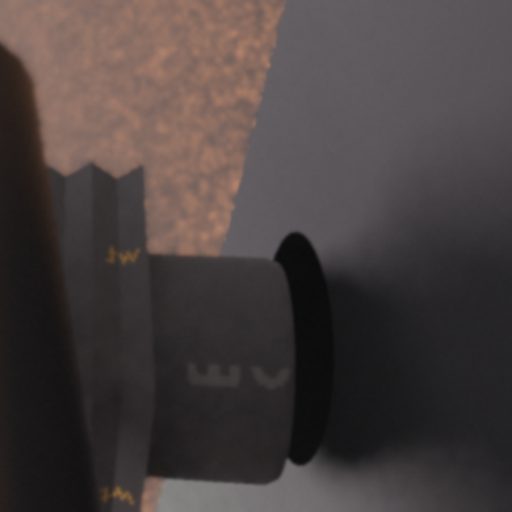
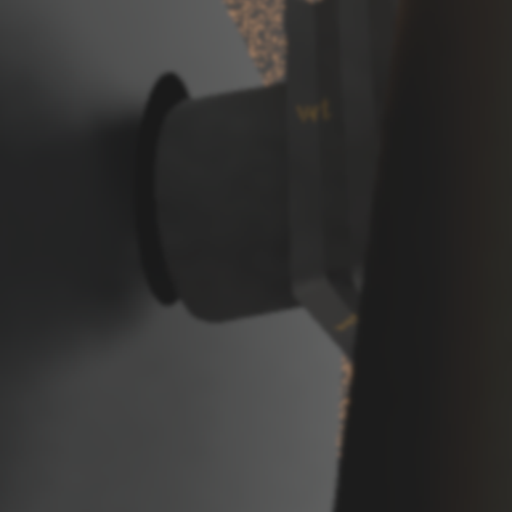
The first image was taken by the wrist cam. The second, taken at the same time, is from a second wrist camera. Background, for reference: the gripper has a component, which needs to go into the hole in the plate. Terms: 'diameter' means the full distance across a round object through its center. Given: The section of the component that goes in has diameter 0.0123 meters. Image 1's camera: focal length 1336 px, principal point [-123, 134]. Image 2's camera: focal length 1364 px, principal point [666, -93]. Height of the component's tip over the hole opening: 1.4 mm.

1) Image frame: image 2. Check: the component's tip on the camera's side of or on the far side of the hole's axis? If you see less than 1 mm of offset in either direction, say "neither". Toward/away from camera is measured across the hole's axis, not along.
neither
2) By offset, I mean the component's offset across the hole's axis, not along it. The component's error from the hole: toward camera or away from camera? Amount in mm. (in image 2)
Toward camera, 0.8 mm.
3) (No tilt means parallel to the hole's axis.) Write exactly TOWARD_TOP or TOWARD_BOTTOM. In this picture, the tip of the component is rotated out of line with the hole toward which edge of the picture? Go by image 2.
TOWARD_BOTTOM
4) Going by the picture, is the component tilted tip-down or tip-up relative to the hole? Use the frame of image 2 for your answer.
tip-down
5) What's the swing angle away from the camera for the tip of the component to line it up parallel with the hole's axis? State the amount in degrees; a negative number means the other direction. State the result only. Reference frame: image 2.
-2
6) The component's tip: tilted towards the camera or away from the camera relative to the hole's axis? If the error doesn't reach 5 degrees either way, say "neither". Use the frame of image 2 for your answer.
neither
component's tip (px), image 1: [275, 370]
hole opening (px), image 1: [294, 347]
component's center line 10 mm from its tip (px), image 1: [89, 360]
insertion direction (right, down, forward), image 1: [1.00, 0.03, -0.01]
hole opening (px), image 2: [171, 187]
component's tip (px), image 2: [193, 211]
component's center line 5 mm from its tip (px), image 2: [284, 194]
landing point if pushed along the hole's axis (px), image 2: [167, 213]
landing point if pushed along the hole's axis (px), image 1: [300, 371]
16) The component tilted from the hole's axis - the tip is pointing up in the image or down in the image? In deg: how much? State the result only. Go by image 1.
1 degree down
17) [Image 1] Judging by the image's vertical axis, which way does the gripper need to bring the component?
Up
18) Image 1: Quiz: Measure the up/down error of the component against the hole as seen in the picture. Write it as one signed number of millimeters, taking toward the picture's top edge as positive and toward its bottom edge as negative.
-1.3 mm
